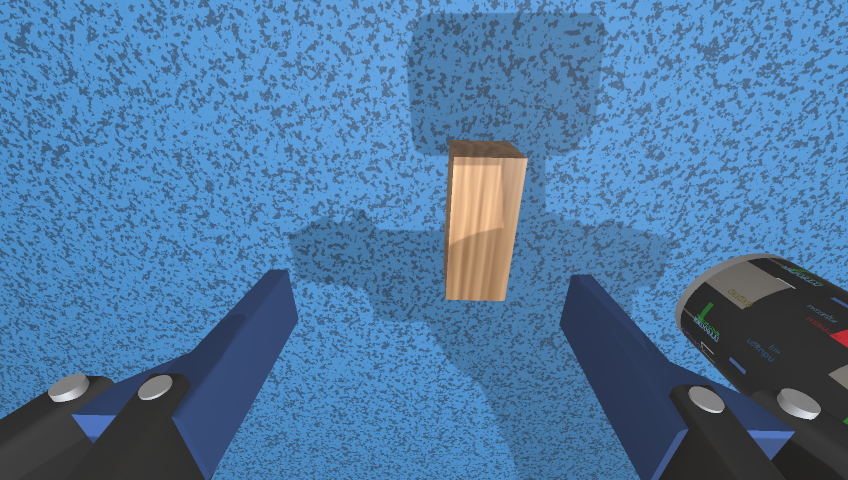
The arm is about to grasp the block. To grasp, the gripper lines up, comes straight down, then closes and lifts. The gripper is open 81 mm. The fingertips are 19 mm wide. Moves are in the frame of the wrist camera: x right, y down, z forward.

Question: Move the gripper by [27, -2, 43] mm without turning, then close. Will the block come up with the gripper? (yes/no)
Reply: no
